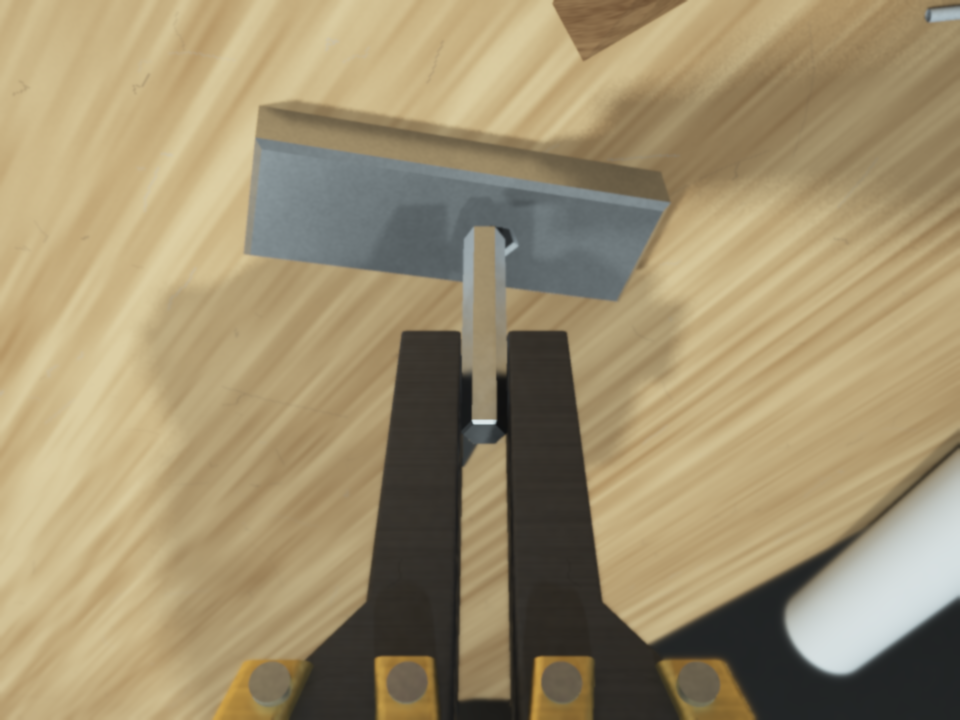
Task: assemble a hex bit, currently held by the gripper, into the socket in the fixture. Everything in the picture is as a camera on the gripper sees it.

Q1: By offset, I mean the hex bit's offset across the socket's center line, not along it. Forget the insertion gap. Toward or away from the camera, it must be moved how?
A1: Away from the camera
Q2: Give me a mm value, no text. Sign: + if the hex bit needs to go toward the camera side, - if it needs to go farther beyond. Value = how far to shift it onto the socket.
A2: -11.6
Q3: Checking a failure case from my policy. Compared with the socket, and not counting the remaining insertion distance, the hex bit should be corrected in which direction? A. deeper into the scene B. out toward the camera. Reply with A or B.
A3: A
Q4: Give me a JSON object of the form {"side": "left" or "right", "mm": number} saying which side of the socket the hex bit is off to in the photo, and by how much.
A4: {"side": "left", "mm": 1.9}
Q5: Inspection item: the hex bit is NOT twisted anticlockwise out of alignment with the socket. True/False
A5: False
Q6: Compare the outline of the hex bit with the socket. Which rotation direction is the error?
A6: Counterclockwise
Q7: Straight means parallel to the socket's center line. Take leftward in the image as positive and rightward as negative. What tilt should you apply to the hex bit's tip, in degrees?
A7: 4.9°
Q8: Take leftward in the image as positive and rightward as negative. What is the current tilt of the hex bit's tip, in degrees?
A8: -4.9°
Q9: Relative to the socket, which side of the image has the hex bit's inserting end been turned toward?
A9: Right
